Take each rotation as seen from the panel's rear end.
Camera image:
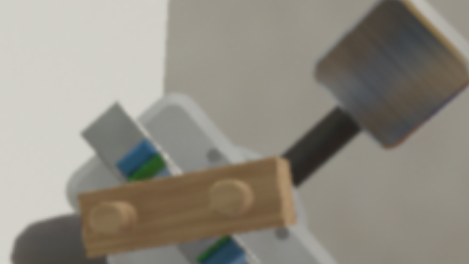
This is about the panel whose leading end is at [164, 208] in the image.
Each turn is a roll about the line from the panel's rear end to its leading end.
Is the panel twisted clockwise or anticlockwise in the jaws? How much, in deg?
31° anticlockwise
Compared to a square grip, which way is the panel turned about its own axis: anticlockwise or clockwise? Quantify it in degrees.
31° anticlockwise
